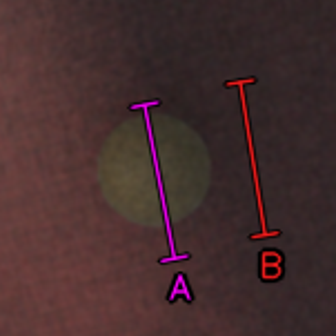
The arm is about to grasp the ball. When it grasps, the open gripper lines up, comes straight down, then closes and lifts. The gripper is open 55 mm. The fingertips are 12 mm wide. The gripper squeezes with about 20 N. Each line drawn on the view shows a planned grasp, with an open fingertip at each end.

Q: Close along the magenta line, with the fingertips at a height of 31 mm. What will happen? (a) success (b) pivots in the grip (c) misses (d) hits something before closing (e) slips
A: e
